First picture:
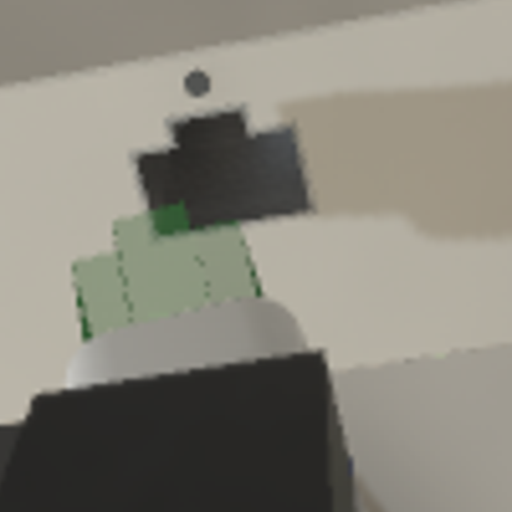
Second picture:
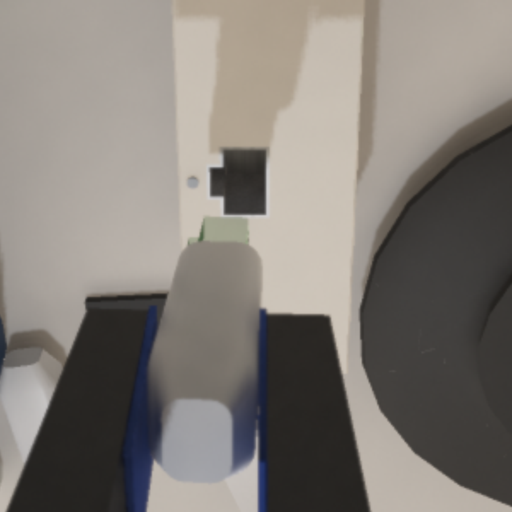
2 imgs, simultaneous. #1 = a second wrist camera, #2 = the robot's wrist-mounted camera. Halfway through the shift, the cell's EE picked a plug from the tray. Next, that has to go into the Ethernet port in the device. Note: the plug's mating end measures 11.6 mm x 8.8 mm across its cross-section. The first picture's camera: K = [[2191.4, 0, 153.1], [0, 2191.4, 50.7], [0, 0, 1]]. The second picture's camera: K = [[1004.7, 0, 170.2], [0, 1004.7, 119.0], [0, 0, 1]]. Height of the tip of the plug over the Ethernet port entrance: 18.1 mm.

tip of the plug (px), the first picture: (165, 281)
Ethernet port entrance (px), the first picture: (223, 183)
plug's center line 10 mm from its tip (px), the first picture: (182, 351)
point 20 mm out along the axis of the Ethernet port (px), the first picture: (205, 320)
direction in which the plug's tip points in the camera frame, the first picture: [-0.10, -0.35, 0.93]
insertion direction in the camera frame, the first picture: [0.09, -0.41, 0.91]
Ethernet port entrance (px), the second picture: (244, 182)
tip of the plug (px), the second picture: (226, 253)
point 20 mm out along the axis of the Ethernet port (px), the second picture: (242, 246)
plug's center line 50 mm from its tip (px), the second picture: (199, 426)
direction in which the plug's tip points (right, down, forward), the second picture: [0.11, -0.22, 0.97]
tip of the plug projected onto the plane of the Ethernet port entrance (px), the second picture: (230, 195)
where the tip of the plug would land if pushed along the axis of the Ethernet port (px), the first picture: (185, 160)
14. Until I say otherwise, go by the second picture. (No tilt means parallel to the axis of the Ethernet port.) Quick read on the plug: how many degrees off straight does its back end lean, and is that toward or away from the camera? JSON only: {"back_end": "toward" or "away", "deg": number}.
{"back_end": "toward", "deg": 11}
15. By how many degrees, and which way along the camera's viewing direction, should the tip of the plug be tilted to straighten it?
11° toward the camera
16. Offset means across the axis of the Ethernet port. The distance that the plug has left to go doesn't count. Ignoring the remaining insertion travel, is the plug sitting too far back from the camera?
Yes.
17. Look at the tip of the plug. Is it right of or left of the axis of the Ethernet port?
left
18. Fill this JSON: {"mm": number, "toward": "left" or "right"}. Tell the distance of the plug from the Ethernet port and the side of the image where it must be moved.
{"mm": 2.3, "toward": "right"}
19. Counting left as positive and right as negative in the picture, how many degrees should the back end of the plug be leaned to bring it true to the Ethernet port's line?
-2°
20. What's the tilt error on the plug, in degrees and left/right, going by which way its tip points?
2° right
